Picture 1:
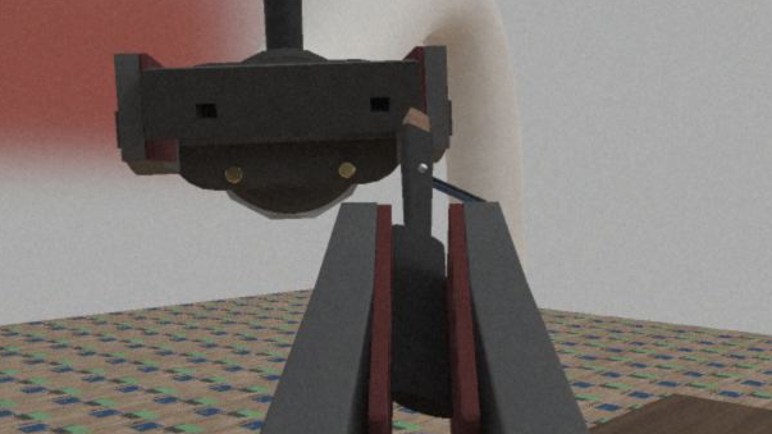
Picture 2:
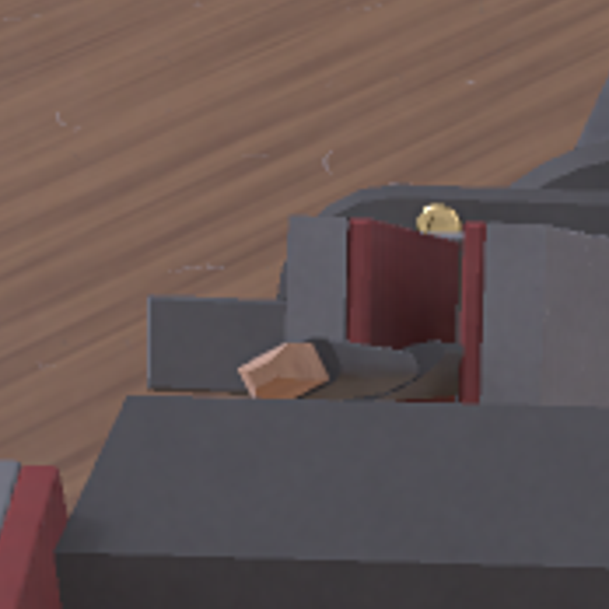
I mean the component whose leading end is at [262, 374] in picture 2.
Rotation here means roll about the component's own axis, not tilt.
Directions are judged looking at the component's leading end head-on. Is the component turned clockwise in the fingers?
No
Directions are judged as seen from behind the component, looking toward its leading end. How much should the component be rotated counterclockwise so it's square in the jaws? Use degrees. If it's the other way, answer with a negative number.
29
